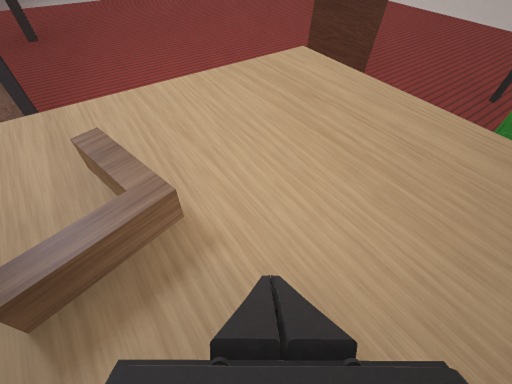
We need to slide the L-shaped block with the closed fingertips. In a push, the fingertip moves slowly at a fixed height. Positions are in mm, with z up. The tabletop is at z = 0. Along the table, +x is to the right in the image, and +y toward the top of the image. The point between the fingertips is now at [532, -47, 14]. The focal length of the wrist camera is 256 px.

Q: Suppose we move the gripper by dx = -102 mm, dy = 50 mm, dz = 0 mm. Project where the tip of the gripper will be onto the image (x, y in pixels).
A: [94, 200]

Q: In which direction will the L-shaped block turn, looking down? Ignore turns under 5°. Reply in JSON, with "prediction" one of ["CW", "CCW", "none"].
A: {"prediction": "none"}

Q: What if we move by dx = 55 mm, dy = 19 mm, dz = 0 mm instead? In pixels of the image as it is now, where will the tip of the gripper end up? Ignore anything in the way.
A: [372, 250]

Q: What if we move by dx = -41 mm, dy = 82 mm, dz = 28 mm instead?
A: [200, 131]
